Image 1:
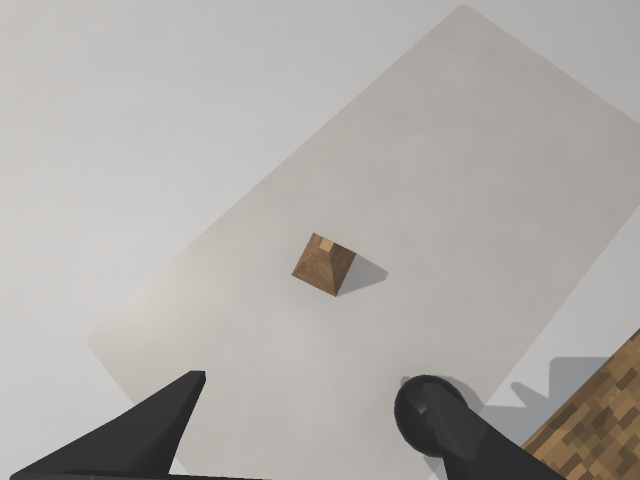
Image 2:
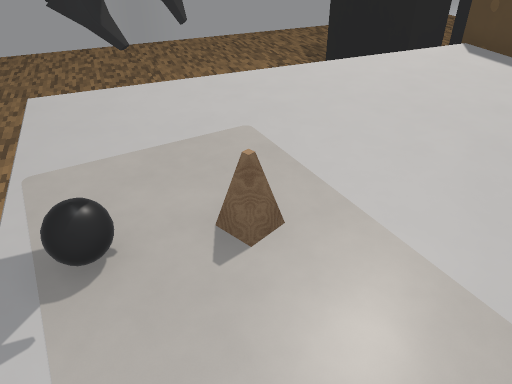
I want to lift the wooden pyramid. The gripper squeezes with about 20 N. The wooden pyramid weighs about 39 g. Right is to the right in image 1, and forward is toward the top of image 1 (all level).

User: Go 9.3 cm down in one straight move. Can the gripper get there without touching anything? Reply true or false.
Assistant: true
